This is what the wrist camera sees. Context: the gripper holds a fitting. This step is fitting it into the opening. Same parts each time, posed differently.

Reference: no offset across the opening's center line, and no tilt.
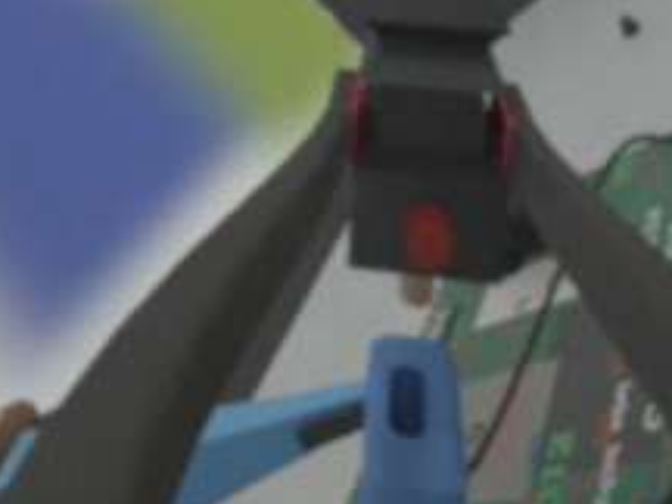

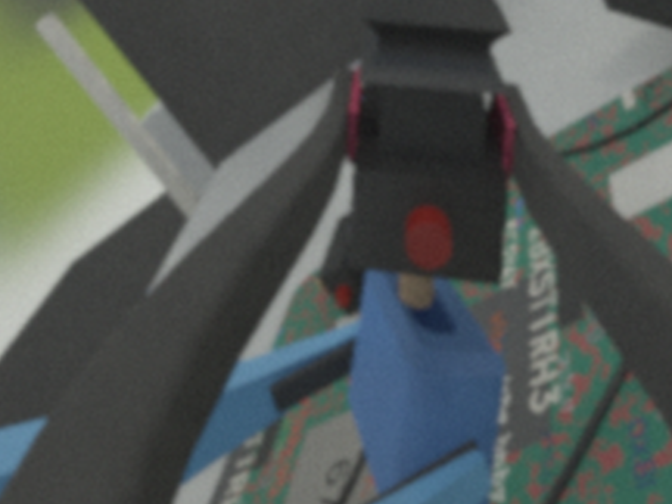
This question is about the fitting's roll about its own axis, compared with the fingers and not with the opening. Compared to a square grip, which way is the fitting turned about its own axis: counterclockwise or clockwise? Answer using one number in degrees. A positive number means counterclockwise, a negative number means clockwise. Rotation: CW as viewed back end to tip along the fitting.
0
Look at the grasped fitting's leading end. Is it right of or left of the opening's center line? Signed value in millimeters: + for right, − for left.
-3
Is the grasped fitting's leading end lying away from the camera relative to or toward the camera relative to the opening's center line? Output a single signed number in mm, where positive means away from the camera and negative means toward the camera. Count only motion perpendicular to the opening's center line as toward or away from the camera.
1
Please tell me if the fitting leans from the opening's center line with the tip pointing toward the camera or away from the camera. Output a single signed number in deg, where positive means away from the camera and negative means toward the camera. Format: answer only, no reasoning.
10
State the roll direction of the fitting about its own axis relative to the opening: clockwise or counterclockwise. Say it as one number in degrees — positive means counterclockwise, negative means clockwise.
-16
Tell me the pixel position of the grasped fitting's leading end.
x=415, y=280

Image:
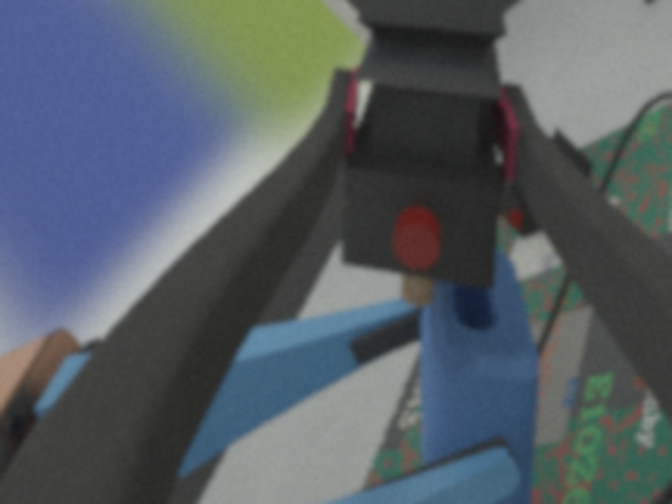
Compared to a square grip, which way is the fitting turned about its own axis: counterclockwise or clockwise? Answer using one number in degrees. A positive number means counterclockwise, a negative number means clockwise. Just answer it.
-5
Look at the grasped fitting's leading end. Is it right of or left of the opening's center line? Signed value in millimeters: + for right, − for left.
-10
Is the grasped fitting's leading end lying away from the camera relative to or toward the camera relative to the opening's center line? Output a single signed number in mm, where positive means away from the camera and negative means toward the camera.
0
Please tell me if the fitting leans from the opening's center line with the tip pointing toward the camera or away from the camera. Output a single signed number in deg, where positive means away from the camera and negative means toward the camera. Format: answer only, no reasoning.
1
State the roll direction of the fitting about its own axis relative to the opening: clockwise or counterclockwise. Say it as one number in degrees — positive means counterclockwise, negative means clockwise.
-5
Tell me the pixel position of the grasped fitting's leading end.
x=418, y=279
